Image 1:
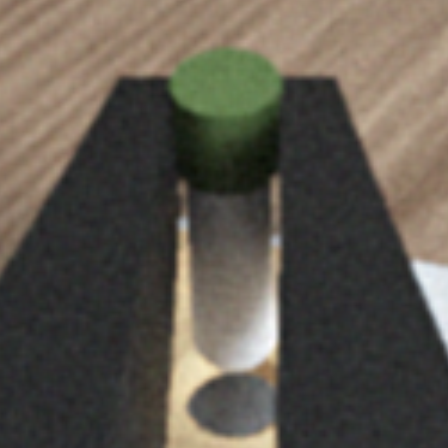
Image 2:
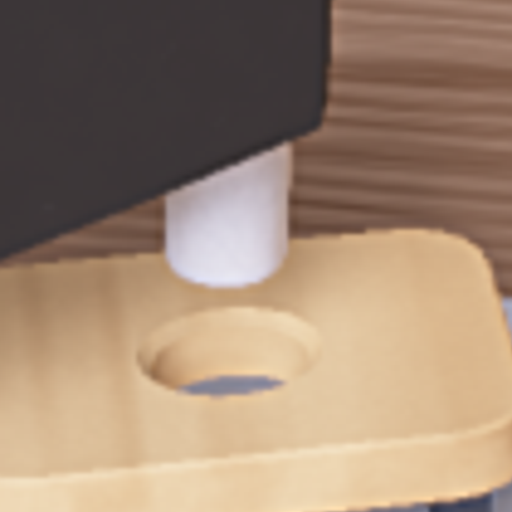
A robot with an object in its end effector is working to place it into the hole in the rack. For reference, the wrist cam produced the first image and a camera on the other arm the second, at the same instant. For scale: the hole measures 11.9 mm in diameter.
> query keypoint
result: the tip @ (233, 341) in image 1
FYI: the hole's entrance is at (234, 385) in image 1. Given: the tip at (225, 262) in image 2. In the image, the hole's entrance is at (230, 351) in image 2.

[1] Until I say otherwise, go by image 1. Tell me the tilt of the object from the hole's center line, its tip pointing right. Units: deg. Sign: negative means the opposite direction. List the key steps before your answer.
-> Tip at (233, 341)
30 mm back along its center line: (227, 126)
If it were straight, that would be at (229, 143)
The difference has a component of 2.0 px left
At about 10.14 px/mm, that's 2.0 / 10.14 = 0.2 mm
Its tail end leans asin(0.2 / 30) = 0° that way
Answer: 0

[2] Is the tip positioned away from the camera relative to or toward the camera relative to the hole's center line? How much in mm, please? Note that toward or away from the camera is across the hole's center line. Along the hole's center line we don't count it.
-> 0.0 mm

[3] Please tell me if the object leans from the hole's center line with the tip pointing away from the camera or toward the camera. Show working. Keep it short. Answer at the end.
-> If it were straight, the object would be seen about 38° from end-on
It's seen about 43° from end-on
Its tail end leans 43 - 38 = 5° away from the camera, so its tip points toward the camera
Answer: toward

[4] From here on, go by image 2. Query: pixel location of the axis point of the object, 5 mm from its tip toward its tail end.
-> (227, 201)

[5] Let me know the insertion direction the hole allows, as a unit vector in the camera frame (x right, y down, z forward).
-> [-0.03, 0.92, 0.39]

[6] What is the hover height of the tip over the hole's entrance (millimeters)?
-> 7.6 mm

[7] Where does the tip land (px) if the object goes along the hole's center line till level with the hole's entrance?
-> (230, 351)

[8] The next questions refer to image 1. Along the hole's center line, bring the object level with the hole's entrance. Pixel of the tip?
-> (234, 385)

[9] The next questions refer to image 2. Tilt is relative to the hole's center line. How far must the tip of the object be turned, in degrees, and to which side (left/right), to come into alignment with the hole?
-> 4 degrees, right

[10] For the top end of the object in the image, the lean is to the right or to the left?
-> right
